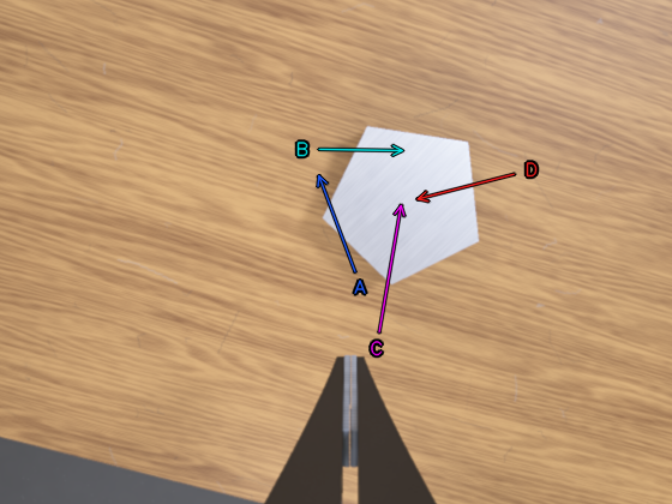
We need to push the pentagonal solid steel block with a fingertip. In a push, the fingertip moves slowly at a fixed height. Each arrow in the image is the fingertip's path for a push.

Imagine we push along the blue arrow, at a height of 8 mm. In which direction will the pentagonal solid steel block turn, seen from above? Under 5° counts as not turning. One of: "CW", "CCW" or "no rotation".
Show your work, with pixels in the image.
The push goes from (355, 271) to (319, 176).
In the image, it goes mostly up.
The center of mass is at (403, 202).
The push's line passes left of the center of mass.
Pushing up, left of the center of mass, turns it clockwise.
Answer: CW
